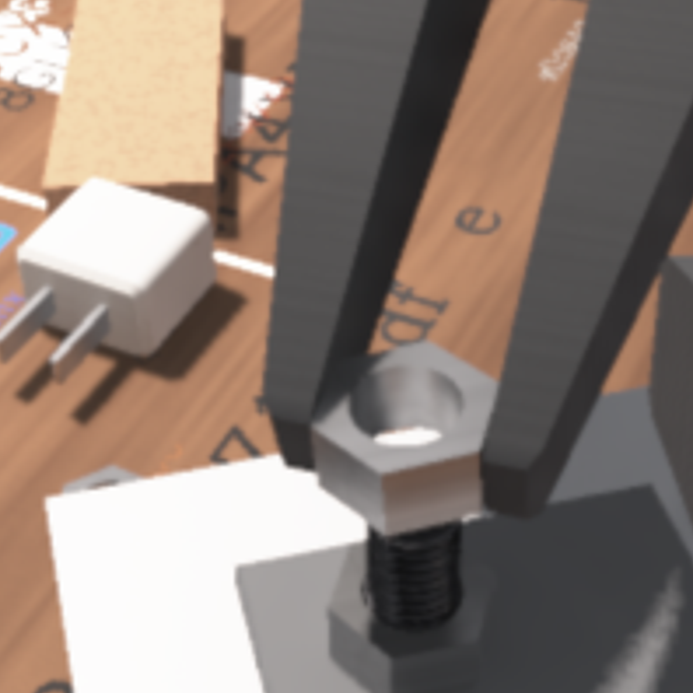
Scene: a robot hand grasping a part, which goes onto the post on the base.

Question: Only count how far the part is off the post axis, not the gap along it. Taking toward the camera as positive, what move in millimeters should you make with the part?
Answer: -2.2 mm

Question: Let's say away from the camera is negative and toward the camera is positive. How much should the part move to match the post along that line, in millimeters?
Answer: -2.2 mm

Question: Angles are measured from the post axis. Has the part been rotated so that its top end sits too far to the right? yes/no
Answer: no

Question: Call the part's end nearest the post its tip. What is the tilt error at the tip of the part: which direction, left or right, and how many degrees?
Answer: Right, 3°

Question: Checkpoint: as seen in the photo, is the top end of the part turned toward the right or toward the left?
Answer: left
